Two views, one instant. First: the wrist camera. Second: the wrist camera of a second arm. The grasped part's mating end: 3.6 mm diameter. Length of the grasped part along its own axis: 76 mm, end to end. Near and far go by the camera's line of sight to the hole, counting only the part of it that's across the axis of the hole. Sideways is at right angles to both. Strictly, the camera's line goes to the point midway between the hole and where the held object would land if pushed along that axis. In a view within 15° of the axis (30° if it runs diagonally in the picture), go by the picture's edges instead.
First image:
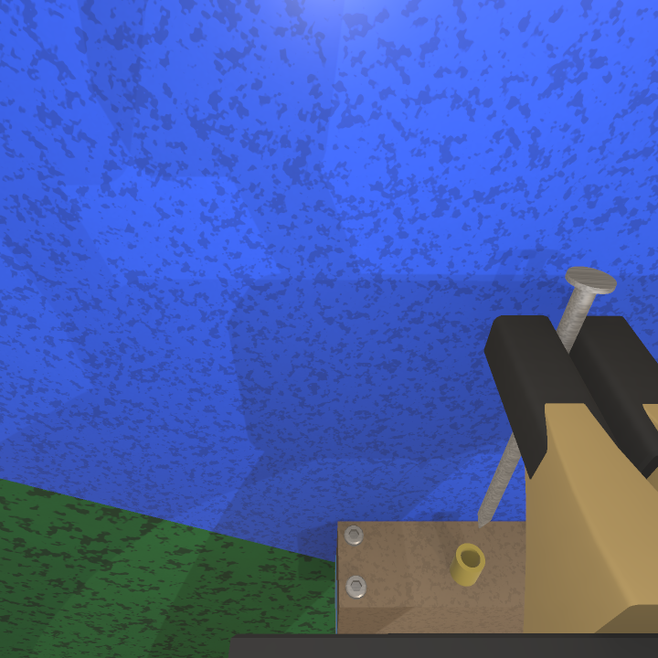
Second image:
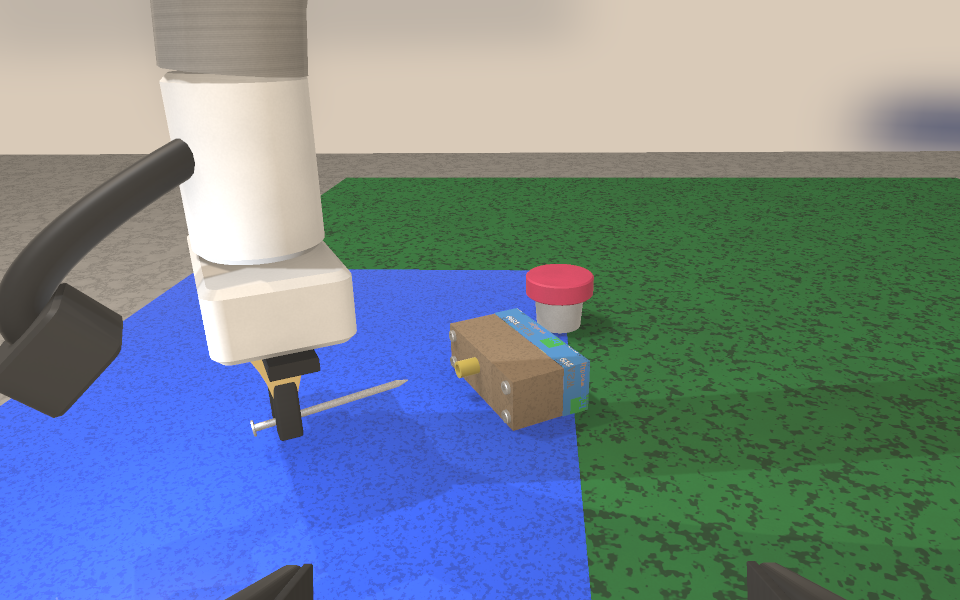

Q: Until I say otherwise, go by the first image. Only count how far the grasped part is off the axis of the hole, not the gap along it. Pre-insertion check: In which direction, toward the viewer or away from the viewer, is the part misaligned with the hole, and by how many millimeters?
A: Toward the viewer, 6 mm

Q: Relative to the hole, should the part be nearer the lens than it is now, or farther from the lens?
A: Farther

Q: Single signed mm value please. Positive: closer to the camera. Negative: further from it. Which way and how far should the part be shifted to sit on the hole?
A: -6

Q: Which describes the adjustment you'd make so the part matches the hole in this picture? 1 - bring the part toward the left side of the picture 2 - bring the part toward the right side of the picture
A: 2

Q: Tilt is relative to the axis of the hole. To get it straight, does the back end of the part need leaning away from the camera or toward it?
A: Toward the camera
